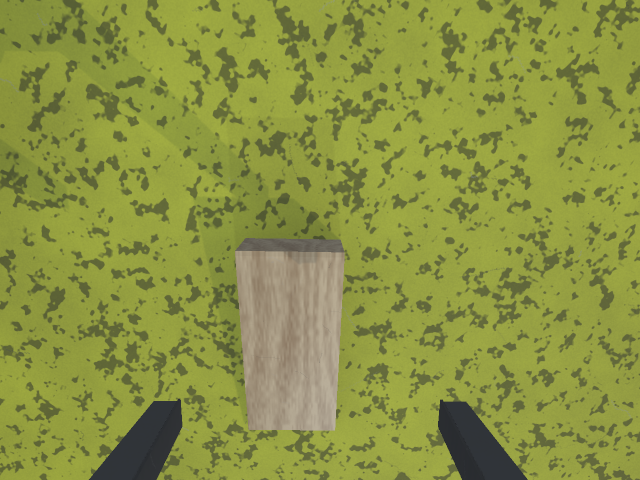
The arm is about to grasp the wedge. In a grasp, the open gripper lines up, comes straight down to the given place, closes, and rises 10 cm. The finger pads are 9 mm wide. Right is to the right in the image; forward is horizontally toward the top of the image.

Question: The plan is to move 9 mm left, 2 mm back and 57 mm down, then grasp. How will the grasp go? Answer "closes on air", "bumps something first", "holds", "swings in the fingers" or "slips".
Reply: holds
